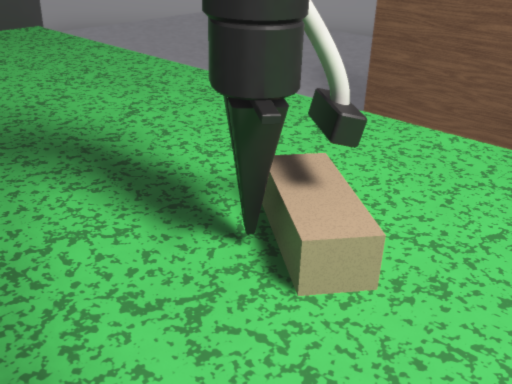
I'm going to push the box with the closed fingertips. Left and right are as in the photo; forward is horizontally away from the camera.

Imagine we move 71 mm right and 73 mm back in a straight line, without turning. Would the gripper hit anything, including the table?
Yes.
